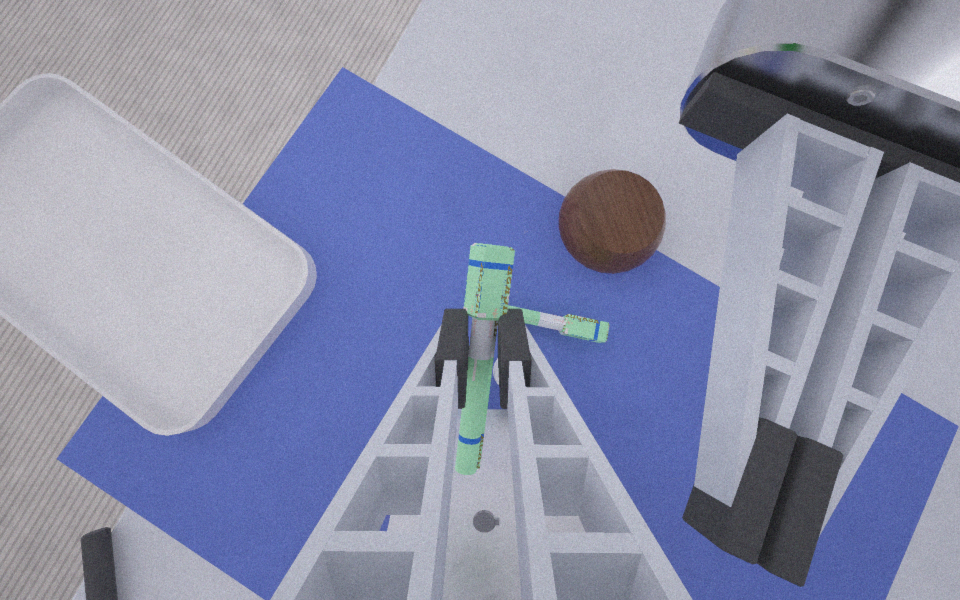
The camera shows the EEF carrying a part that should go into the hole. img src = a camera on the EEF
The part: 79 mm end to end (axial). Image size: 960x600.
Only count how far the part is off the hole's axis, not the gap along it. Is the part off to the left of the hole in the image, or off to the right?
It's off to the left.
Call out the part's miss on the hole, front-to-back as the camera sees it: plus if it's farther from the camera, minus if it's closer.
+3.5 mm
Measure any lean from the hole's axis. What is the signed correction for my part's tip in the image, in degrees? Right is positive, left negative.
5°
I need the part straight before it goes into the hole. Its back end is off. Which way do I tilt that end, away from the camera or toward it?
Toward the camera.
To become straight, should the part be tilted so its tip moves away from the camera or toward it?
It should be tilted so its tip moves away from the camera.
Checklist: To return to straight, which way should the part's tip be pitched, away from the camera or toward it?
The tip should be pitched 23° away from the camera.
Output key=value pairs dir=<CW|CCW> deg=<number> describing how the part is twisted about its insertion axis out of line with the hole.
dir=CCW deg=25
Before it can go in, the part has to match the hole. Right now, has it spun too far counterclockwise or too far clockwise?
counterclockwise
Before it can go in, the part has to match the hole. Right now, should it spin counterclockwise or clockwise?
clockwise
